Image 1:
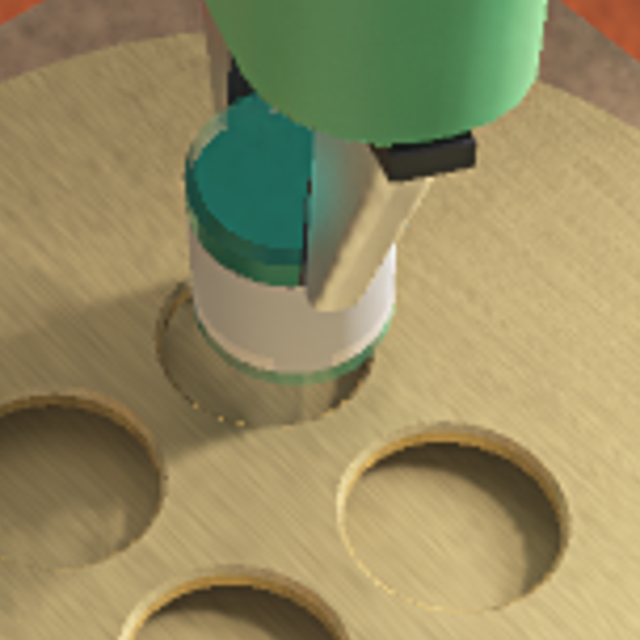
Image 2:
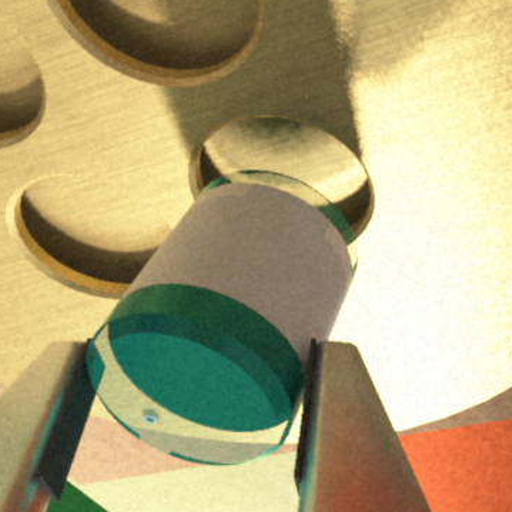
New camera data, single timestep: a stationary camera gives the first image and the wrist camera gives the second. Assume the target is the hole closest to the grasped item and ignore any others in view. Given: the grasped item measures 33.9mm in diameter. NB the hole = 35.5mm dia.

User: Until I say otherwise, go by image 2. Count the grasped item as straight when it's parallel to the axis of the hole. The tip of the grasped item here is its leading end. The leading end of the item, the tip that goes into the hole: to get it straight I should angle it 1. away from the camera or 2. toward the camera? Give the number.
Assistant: 2
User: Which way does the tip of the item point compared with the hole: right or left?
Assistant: Right
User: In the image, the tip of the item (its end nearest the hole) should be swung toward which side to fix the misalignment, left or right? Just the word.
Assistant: left
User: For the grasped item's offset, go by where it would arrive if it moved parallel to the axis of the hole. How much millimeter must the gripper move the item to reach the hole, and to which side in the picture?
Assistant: 1.9 mm to the left
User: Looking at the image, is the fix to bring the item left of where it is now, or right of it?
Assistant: The fix is to bring it left.
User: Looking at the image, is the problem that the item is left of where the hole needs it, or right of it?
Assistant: It's right of it.
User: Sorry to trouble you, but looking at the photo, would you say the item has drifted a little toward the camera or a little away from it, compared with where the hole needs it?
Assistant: away
